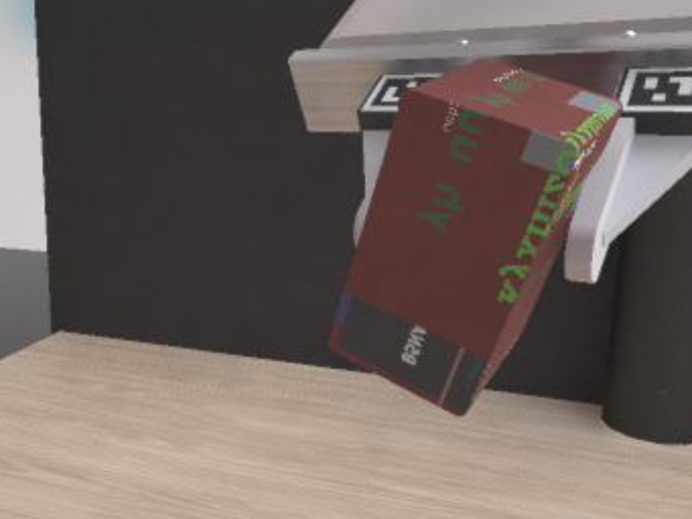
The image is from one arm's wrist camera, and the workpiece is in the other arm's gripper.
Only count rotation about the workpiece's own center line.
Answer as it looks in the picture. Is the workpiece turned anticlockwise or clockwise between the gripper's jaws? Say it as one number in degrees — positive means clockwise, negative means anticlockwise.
18
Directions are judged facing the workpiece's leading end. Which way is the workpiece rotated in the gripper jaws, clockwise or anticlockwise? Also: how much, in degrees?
Clockwise, 18 degrees
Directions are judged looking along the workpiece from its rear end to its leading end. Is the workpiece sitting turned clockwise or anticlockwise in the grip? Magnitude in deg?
Anticlockwise, 18 degrees
